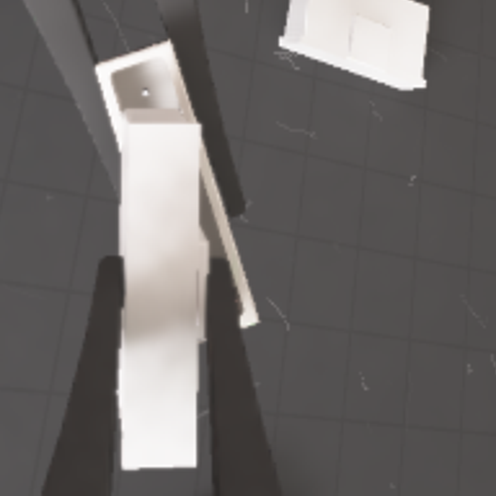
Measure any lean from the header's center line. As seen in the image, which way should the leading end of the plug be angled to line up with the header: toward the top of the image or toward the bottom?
bottom
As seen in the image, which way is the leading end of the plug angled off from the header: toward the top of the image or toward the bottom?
top
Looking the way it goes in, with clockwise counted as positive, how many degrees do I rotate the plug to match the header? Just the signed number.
-19
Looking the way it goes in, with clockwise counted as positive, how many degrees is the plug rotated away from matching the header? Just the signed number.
+19
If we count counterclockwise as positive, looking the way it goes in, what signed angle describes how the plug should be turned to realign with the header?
19°
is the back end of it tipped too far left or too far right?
right
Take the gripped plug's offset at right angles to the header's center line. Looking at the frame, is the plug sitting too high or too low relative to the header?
Too low
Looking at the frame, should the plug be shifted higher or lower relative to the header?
Higher
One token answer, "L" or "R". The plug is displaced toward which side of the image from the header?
L
